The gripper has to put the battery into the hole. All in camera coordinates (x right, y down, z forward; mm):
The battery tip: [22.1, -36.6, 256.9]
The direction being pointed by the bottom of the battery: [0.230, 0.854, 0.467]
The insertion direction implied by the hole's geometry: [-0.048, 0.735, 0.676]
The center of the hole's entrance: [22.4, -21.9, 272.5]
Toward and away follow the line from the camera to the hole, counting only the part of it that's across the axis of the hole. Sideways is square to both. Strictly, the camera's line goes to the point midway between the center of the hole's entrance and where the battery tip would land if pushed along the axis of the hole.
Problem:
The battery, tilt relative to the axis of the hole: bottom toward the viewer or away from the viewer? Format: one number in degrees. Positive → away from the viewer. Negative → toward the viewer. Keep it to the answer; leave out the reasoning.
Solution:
-11.8

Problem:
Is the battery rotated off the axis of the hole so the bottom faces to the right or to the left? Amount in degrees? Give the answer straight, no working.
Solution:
17.7° right

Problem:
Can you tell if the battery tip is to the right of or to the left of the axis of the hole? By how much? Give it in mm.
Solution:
1 mm left

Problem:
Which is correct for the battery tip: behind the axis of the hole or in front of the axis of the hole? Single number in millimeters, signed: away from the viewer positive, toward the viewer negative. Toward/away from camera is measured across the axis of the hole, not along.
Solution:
-2
